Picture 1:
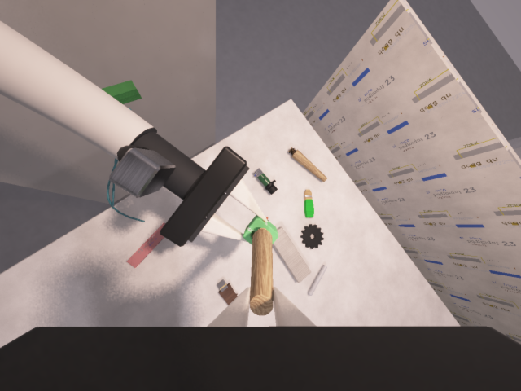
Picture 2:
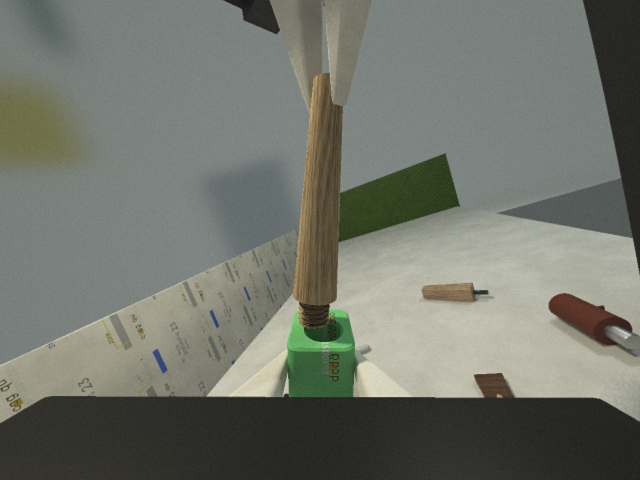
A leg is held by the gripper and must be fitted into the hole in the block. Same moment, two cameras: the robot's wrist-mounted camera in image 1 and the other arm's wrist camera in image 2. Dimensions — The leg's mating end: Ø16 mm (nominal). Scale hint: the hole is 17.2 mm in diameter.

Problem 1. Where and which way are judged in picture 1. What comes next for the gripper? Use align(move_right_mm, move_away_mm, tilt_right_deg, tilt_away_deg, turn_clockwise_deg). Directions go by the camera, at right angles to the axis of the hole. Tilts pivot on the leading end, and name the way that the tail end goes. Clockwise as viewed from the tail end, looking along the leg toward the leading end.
align(-5.1, 2.7, 0, -4, 0)
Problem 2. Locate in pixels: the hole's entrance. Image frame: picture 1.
(258, 235)
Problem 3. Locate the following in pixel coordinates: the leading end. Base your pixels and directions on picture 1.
(262, 234)
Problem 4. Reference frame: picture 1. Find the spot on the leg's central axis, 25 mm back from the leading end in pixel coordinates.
(262, 242)
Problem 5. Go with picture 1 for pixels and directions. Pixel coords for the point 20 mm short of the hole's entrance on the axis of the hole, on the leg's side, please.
(257, 240)
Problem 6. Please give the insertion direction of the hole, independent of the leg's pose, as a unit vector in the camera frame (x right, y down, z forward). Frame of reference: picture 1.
[0.01, -0.07, 1.00]
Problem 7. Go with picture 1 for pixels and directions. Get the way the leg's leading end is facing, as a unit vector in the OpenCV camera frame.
[0.02, -0.14, 0.99]
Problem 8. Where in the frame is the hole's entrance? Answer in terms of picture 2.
(323, 329)
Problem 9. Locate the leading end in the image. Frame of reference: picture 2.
(313, 321)
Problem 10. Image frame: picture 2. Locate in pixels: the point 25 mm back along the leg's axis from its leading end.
(316, 273)
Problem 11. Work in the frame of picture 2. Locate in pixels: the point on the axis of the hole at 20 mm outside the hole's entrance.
(323, 291)
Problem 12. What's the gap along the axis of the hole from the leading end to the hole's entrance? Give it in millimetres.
2.9 mm
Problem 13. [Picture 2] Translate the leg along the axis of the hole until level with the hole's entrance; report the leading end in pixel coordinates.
(313, 326)
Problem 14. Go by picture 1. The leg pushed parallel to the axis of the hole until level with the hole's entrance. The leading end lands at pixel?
(262, 233)
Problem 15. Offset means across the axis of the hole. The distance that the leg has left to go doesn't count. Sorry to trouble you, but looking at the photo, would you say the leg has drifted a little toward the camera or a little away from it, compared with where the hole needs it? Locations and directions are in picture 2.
away
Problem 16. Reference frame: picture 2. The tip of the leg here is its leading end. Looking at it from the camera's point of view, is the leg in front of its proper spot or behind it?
behind
